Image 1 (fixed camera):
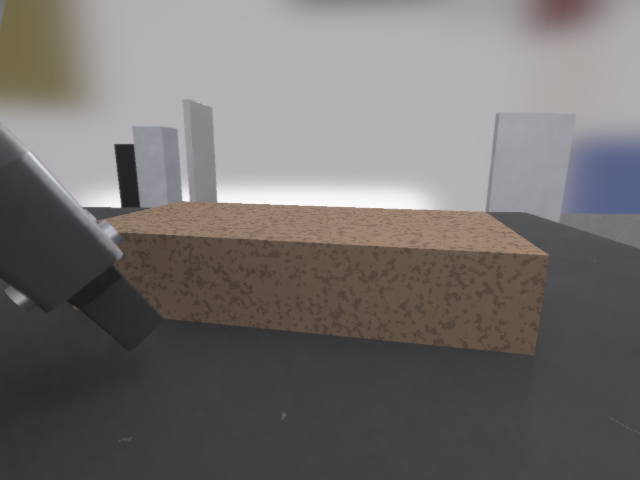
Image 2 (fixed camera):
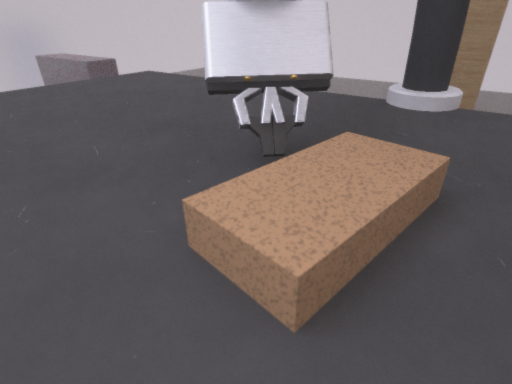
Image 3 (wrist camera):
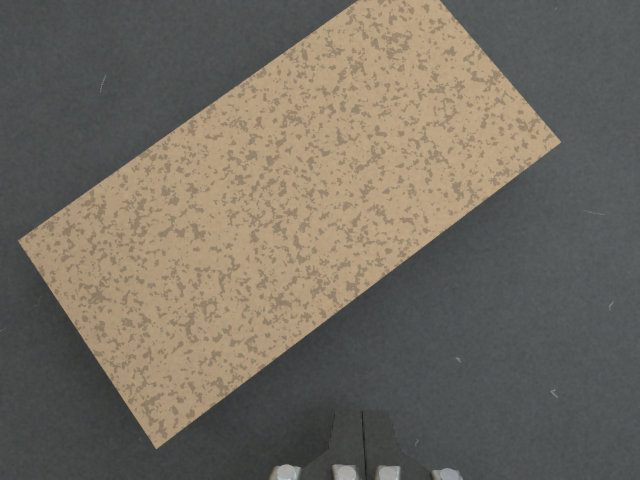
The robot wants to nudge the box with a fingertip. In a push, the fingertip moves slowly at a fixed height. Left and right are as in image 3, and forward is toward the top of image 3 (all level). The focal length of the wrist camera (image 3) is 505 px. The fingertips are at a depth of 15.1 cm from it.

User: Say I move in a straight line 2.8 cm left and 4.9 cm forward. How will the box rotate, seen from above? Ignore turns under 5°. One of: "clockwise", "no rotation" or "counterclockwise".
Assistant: clockwise

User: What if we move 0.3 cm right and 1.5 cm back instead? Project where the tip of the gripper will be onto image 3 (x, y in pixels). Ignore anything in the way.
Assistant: [372, 474]

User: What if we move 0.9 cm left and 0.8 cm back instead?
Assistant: [332, 449]

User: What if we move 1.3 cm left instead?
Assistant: [317, 422]

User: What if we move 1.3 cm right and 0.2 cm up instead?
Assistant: [405, 423]

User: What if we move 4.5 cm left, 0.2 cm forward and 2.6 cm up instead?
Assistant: [189, 435]

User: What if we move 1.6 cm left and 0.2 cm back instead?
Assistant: [309, 428]
